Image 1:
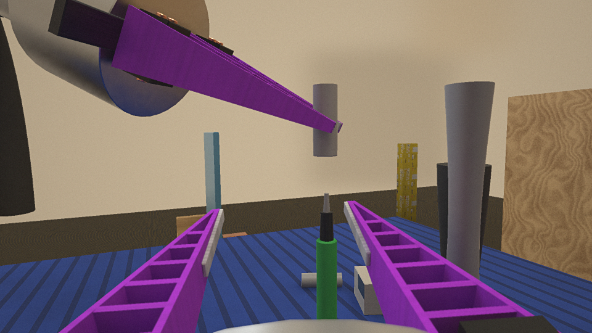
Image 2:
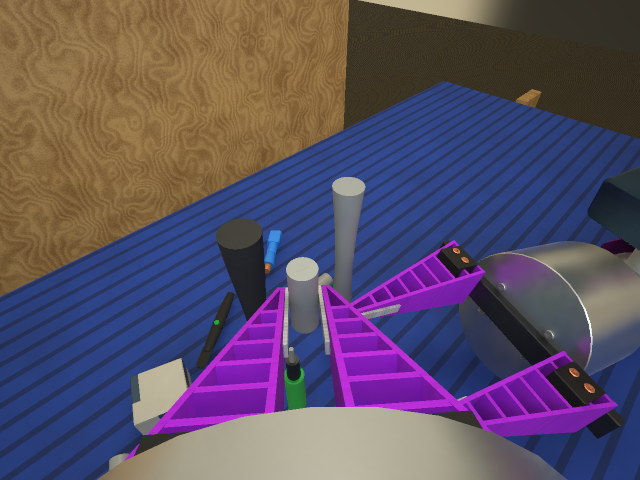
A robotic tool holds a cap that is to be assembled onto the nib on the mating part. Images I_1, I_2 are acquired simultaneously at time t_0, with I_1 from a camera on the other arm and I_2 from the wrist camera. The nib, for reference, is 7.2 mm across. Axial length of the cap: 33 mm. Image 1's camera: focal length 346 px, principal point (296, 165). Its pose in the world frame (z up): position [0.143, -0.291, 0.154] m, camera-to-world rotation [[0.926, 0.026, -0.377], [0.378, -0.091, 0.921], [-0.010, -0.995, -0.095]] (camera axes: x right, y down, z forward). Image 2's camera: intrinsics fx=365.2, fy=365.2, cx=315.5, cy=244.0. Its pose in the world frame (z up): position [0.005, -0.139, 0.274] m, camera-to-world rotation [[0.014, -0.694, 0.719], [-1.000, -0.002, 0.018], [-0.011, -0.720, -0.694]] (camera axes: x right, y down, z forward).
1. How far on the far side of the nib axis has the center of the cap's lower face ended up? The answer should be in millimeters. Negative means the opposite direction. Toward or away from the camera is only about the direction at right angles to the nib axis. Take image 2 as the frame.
0.7
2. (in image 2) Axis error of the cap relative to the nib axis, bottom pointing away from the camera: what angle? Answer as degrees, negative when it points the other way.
0
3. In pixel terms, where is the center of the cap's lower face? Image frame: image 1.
(325, 155)
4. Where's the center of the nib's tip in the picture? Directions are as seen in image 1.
(326, 193)
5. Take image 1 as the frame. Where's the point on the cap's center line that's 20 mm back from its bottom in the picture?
(325, 113)
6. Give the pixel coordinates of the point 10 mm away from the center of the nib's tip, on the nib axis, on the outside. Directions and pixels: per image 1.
(326, 173)
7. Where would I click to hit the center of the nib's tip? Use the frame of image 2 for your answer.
(291, 349)
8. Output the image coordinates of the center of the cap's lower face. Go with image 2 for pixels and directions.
(305, 321)
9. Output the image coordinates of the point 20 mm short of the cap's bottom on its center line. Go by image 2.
(303, 292)
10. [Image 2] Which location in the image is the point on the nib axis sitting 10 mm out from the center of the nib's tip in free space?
(289, 337)
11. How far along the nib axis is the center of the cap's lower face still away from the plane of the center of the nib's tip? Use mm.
19.4 mm
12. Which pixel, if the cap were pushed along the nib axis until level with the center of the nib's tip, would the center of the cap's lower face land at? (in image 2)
(306, 346)
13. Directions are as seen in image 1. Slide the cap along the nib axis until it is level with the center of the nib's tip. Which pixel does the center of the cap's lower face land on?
(325, 195)
